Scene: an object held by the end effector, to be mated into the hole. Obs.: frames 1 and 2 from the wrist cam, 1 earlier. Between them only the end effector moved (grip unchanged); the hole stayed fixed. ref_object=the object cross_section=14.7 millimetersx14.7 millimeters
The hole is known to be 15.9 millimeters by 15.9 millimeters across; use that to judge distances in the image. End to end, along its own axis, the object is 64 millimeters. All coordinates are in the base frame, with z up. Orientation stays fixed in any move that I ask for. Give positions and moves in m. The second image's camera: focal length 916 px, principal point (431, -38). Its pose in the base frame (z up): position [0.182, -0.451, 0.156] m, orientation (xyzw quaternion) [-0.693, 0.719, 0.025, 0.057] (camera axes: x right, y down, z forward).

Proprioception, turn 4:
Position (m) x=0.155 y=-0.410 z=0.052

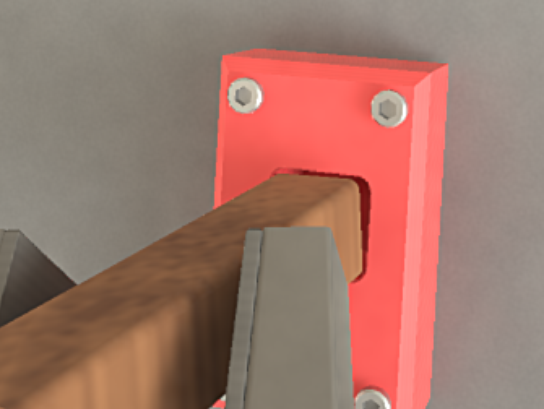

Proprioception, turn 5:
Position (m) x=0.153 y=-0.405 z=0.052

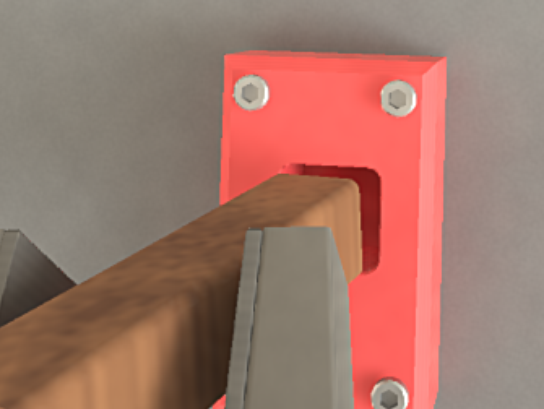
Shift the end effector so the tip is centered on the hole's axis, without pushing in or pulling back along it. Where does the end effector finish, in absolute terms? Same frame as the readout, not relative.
x=0.153 y=-0.406 z=0.052
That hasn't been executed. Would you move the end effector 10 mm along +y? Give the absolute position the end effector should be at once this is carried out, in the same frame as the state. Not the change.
x=0.153 y=-0.395 z=0.052
